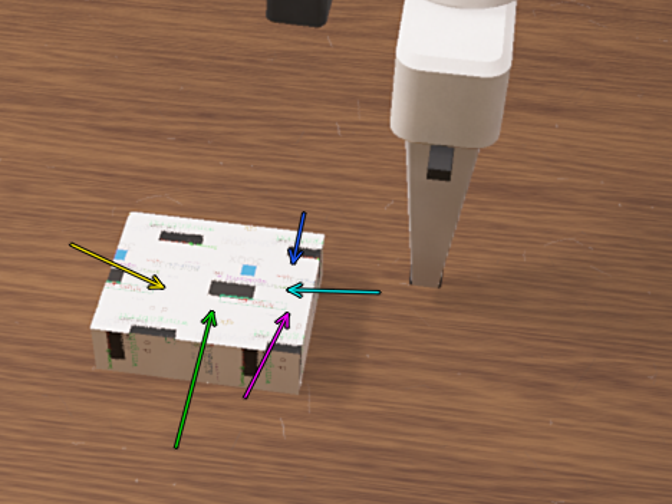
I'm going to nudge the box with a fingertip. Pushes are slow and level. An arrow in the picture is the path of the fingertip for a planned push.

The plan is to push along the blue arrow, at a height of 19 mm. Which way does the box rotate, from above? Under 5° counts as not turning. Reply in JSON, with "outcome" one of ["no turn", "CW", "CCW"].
{"outcome": "CW"}
